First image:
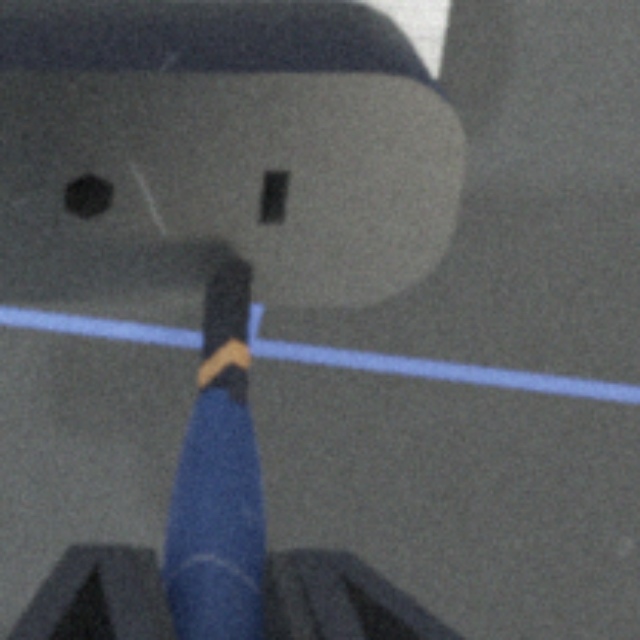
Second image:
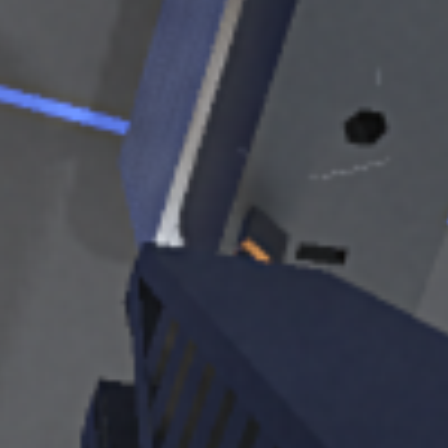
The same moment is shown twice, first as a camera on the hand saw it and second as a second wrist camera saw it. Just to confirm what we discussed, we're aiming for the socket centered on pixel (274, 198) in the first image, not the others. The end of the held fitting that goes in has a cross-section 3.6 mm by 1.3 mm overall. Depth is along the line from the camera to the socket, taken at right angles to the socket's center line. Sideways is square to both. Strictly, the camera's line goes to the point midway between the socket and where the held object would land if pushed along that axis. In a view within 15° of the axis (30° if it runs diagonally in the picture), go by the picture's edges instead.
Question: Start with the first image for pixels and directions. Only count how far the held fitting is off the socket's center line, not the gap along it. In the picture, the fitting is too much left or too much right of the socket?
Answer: Too much left
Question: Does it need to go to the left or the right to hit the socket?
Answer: right
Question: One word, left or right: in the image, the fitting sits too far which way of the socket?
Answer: left
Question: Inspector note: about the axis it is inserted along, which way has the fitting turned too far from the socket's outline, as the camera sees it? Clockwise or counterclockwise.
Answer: clockwise
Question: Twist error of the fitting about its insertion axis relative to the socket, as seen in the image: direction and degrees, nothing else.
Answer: clockwise 27.8°
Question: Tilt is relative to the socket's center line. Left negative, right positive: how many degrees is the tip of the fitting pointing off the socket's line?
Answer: 16.4°
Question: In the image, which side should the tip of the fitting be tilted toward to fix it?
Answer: Left
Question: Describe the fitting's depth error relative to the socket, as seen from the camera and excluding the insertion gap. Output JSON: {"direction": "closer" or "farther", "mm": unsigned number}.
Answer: {"direction": "farther", "mm": 3.9}
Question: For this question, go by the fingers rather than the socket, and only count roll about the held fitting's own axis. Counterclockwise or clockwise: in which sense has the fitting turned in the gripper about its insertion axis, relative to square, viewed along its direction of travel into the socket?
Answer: Clockwise
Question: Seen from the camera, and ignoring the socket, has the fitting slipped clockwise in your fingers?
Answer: Yes
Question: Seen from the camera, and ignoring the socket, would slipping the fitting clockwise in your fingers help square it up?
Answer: No
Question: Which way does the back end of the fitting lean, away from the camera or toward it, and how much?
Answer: Away from the camera, 13.6 degrees.
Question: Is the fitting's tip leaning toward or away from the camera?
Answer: It's leaning toward the camera.
